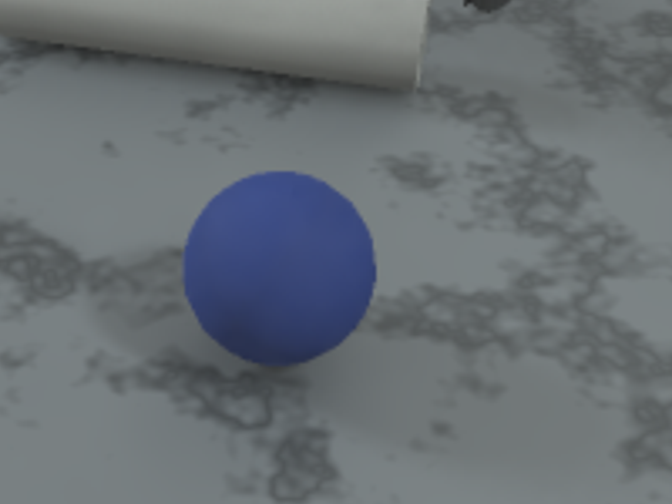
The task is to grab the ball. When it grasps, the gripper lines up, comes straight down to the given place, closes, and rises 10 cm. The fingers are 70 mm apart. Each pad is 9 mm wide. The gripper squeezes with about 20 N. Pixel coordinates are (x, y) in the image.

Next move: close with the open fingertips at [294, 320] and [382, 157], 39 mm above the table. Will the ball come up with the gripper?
No
